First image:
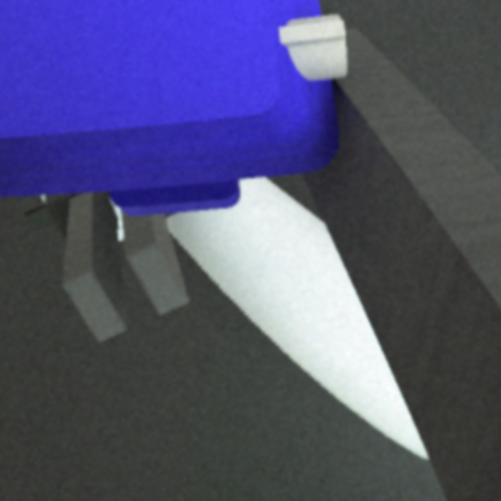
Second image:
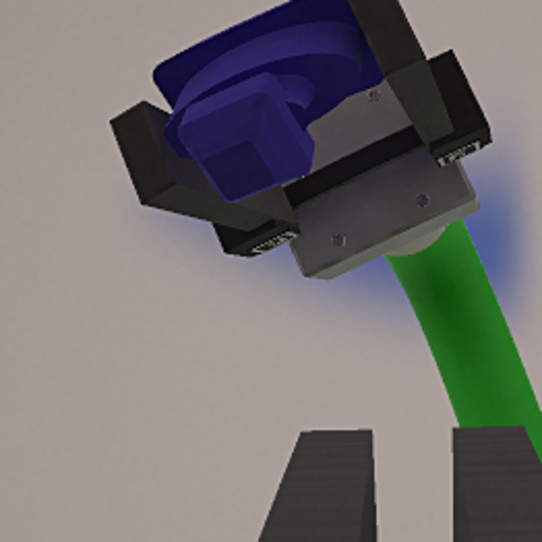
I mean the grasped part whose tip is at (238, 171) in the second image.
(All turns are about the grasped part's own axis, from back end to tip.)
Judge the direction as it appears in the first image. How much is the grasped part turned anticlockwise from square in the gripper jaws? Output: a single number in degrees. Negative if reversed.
0.2
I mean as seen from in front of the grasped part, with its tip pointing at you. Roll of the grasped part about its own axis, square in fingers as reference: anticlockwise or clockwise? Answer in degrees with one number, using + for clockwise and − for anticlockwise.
0.2
